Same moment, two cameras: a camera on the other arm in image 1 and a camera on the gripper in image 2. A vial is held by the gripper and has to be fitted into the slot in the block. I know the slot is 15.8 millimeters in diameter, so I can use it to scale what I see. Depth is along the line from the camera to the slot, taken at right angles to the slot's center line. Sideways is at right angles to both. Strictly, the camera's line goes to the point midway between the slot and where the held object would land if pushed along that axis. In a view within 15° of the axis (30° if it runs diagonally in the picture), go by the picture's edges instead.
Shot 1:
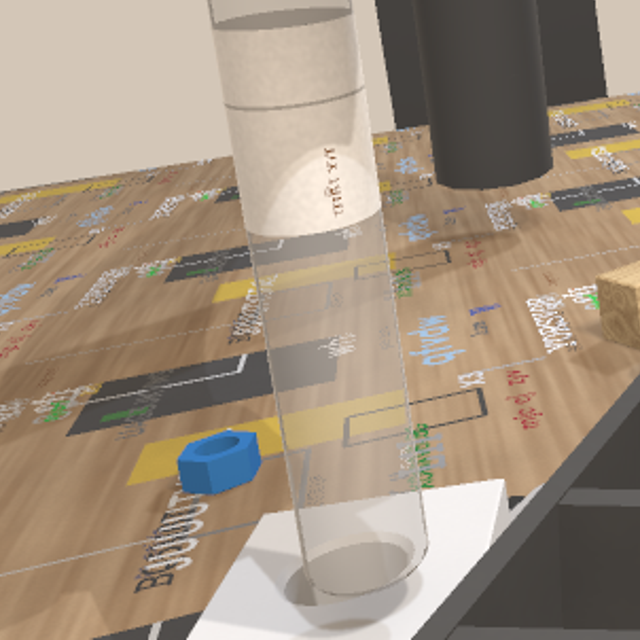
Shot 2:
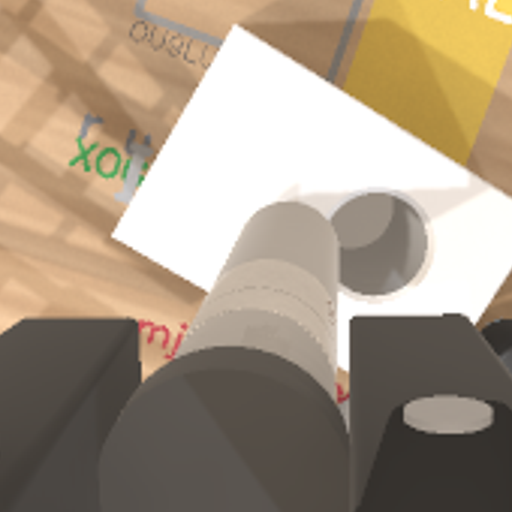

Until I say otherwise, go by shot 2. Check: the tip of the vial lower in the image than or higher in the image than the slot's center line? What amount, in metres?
higher, 0.0007 m

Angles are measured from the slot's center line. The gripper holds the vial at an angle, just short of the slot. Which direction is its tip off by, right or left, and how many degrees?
Right, 5 degrees

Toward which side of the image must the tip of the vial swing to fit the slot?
Left
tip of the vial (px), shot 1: [368, 562]
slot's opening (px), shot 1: [345, 566]
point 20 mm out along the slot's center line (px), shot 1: [320, 425]
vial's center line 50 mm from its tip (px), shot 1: [307, 173]
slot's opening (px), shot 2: [376, 246]
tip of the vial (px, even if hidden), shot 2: [288, 250]
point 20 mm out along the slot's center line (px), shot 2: [393, 273]
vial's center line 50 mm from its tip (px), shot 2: [265, 338]
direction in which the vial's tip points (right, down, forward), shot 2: [0.00, -0.24, 0.97]
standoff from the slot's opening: 0.0062 m
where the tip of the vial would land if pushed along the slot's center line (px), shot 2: [286, 242]
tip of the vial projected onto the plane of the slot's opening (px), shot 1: [376, 608]

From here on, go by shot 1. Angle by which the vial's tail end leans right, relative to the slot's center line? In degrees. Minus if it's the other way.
+1
